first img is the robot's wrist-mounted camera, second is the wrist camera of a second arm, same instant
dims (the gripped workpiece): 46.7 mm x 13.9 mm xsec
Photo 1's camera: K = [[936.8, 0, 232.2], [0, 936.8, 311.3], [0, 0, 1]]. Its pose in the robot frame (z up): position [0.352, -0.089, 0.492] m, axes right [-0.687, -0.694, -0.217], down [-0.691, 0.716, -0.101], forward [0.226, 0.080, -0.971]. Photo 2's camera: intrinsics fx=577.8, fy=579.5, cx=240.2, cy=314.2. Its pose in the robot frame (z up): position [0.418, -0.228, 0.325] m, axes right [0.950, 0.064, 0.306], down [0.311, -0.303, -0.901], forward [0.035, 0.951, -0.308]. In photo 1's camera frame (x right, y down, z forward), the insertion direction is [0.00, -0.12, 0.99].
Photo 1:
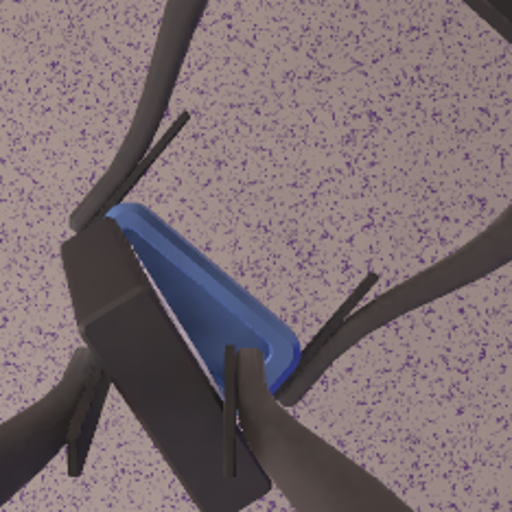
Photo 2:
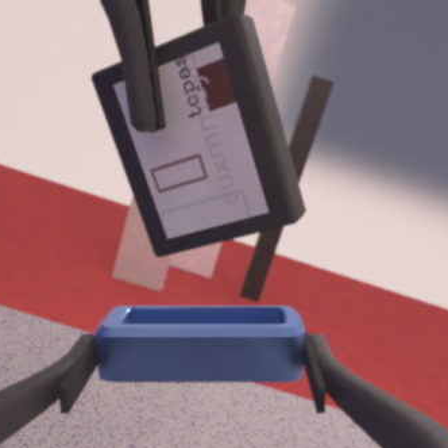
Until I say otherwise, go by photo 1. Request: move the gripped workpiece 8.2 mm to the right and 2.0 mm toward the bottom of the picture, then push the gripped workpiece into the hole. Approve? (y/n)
No. Tilt the gripped workpiece's back end 13° to the left and 11° toward the top of the picture, pivoting on its leading end. Roll it 19° anticlockwise, as seen from its back end. Then make that move, and slide it straight in.
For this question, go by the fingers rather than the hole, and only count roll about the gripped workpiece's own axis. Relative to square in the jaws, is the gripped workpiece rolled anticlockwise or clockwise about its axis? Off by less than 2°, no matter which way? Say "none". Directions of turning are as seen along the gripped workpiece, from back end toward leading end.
Anticlockwise
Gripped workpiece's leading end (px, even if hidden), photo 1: (138, 314)
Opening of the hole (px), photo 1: (180, 311)
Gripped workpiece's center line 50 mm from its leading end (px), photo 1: (176, 402)
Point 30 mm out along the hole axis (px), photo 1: (173, 327)
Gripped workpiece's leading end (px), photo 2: (229, 236)
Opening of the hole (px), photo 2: (205, 315)
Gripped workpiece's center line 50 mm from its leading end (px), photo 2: (174, 63)
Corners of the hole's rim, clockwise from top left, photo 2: (129, 307), (283, 307), (287, 323), (119, 323)
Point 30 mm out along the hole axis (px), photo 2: (203, 216)
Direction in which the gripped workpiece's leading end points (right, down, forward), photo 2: [0.30, 0.91, 0.28]
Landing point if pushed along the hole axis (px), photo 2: (229, 311)
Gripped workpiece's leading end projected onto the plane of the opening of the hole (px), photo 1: (147, 303)
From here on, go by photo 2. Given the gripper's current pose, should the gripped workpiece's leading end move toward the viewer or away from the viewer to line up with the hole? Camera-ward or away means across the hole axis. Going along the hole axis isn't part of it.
Toward
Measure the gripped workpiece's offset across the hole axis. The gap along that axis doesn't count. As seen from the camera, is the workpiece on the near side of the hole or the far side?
far
